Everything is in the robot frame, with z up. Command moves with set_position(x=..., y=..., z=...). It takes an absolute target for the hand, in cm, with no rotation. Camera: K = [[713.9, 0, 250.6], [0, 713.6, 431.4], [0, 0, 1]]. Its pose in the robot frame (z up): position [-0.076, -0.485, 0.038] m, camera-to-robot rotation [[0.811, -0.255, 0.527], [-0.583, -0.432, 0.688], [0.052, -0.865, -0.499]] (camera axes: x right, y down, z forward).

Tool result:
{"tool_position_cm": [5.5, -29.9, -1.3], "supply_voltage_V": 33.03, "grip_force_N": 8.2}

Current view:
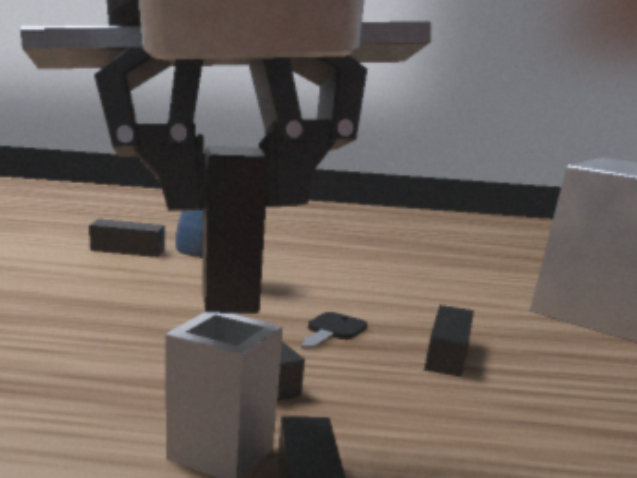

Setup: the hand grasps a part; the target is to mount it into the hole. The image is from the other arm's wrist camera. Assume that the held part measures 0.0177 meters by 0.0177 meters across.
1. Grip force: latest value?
8.2 N
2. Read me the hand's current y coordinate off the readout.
-29.9 cm
